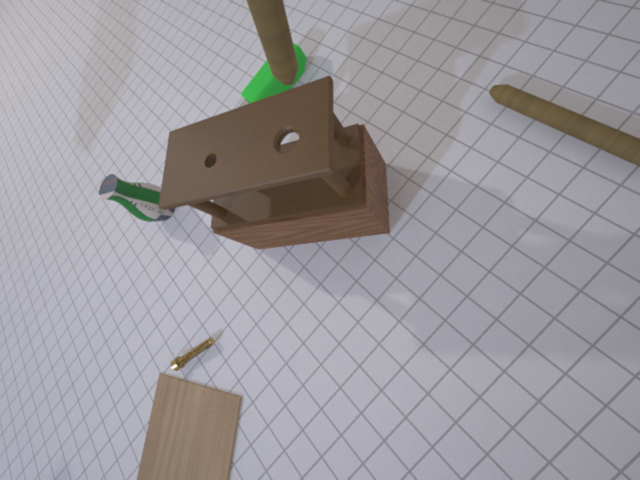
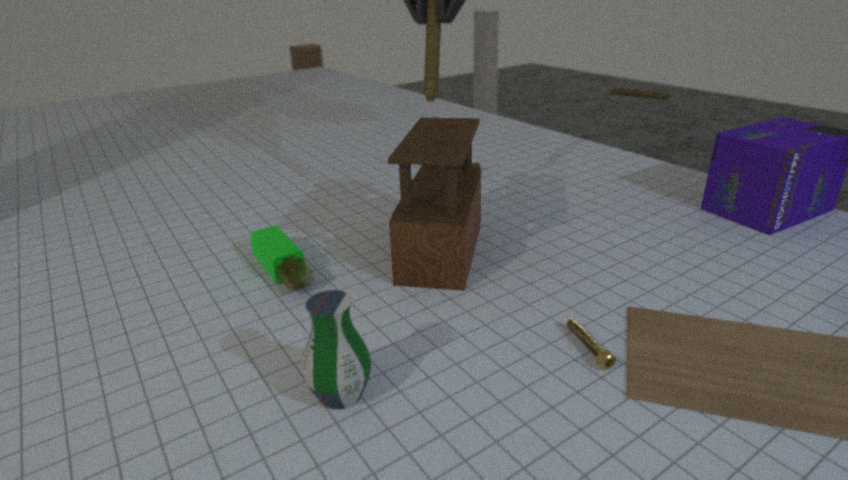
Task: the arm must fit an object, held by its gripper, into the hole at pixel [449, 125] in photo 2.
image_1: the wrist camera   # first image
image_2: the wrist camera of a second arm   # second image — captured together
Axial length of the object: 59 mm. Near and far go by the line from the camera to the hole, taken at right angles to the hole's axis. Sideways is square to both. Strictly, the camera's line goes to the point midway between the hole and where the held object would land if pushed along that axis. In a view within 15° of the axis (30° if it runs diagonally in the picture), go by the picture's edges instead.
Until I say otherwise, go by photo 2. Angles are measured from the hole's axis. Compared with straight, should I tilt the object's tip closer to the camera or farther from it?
Farther from the camera.

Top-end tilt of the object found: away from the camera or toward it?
The top end is tilted 18° away from the camera.

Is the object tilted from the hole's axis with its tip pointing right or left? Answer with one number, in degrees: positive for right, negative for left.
-4

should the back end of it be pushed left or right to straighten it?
left

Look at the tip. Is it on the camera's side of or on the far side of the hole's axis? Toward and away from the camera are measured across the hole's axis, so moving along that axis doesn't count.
far side

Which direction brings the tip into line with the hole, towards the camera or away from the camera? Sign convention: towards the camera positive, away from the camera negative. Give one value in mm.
7.8
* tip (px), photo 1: [288, 80]
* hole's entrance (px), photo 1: [286, 139]
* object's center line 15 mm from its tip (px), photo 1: [273, 30]
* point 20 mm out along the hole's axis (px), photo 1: [242, 96]
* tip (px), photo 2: [430, 101]
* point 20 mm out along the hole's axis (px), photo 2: [449, 82]
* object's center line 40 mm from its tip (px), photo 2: [434, 14]
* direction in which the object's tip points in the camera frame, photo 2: [-0.04, 0.99, 0.14]
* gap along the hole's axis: 9.9 mm
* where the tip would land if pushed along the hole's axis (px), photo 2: [431, 121]
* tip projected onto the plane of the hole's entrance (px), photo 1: [305, 103]

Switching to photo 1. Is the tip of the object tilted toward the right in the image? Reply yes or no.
no

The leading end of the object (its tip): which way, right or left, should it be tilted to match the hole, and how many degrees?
Right, 15°
